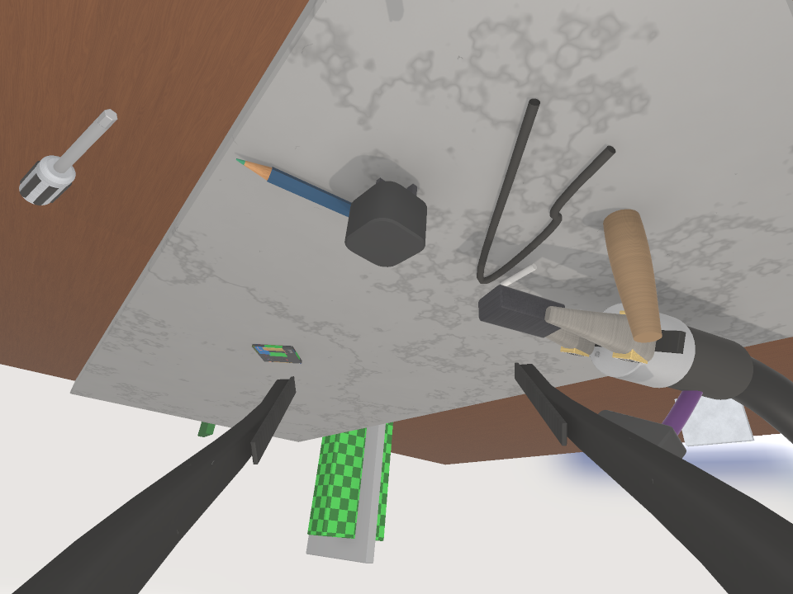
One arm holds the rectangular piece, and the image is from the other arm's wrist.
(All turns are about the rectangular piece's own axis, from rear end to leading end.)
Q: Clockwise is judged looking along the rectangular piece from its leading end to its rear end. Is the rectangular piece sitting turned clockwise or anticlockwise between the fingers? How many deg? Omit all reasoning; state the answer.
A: Anticlockwise, 24.5°
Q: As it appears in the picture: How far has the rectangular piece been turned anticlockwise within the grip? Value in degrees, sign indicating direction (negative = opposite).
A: 24.5
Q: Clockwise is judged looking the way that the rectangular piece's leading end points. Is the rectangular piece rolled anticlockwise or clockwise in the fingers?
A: Clockwise
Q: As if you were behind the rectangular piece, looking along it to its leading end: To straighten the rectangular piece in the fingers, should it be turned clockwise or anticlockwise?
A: Anticlockwise
